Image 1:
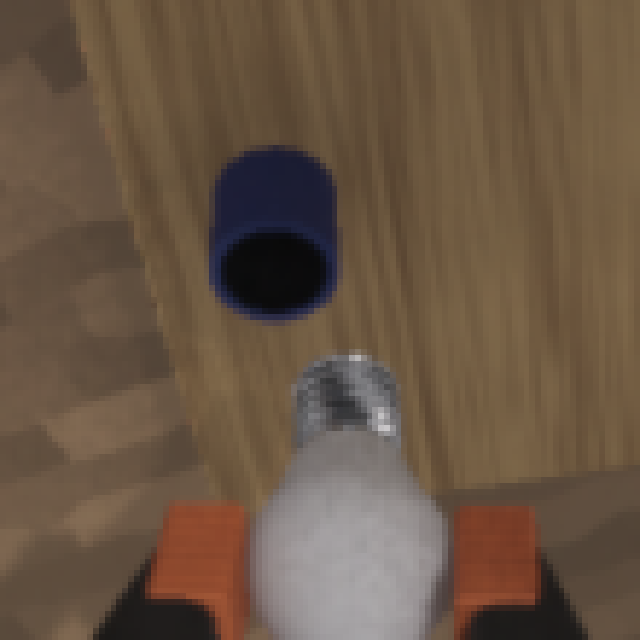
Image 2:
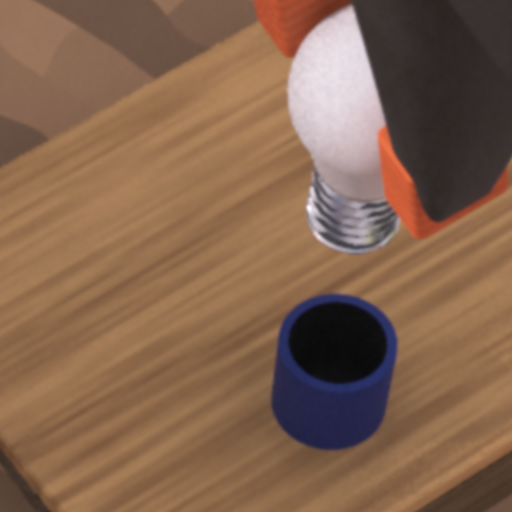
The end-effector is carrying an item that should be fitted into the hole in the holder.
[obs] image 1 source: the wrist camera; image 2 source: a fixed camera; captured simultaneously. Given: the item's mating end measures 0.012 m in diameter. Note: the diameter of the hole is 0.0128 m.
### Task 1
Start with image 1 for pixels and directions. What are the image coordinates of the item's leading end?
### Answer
(346, 387)
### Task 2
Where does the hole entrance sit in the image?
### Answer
(274, 272)
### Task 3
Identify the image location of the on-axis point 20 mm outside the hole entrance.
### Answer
(273, 391)
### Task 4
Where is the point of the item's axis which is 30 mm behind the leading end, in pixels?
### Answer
(351, 603)
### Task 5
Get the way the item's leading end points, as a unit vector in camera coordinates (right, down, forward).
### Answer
[-0.06, -0.70, 0.72]
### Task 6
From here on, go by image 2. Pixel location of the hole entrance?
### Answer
(337, 342)
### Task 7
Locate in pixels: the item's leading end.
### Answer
(351, 218)
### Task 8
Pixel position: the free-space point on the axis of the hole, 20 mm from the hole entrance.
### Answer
(351, 253)
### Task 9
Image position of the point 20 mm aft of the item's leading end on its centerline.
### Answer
(373, 119)
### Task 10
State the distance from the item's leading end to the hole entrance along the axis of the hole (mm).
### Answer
14 mm
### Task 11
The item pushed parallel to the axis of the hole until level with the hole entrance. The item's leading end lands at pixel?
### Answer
(341, 282)
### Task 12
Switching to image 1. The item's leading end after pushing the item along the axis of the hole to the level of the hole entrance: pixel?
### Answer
(342, 304)
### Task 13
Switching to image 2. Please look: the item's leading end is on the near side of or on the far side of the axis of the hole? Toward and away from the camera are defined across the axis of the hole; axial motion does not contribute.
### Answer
far side
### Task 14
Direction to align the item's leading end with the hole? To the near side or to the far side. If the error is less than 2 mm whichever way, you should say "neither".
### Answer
near side
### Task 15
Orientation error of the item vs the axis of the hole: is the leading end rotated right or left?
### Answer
left
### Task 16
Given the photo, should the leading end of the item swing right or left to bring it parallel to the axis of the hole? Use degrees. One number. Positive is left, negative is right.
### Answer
-2
